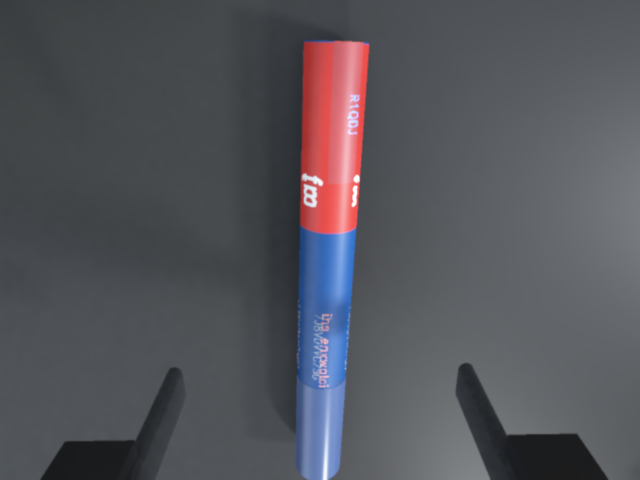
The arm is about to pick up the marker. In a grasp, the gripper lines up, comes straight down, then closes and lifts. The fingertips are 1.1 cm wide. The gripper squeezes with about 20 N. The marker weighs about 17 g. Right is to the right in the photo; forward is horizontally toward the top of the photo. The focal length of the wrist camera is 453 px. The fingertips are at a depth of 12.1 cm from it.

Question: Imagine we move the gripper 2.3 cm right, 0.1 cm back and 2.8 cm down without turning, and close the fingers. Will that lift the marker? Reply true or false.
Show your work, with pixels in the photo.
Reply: Open fingertips: (280, 327) and (502, 324)
Their height above the table: 0.5 cm
Way in: clear.
The fingers overlap it by 1.1 cm from their tips.
Width at the pads: 1.7 cm
Once gripped, the pads press on it about 5° from head-on.
Weight: about 17 g
Center of mass: (325, 293), 1.5 cm horizontally from the middle of where it's gripped
The pads can hold that.
Answer: true
